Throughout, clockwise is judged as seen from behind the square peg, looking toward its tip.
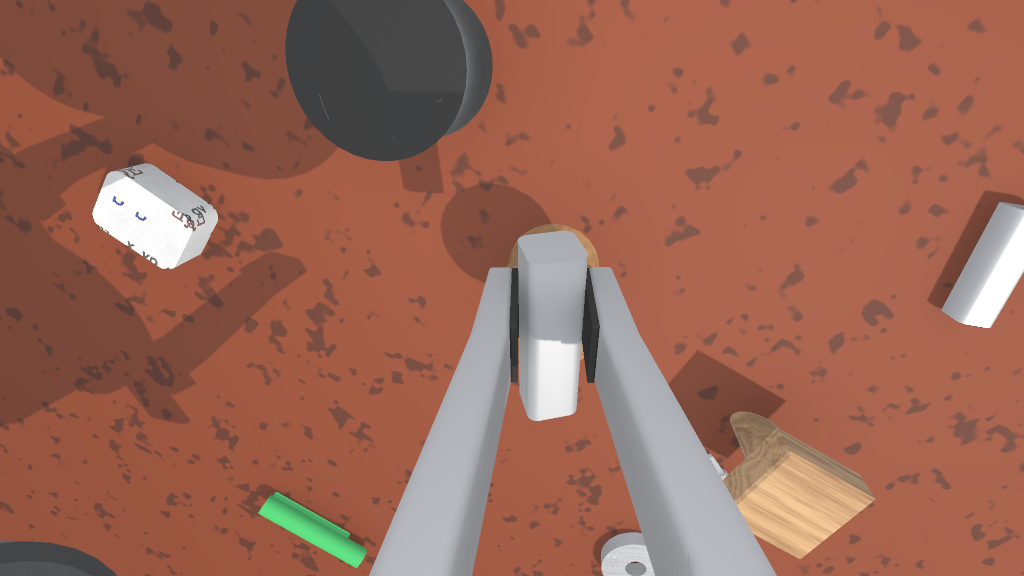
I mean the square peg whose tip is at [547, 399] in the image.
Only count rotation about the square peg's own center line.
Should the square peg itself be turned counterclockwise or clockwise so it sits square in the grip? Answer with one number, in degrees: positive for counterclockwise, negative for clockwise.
-14.1
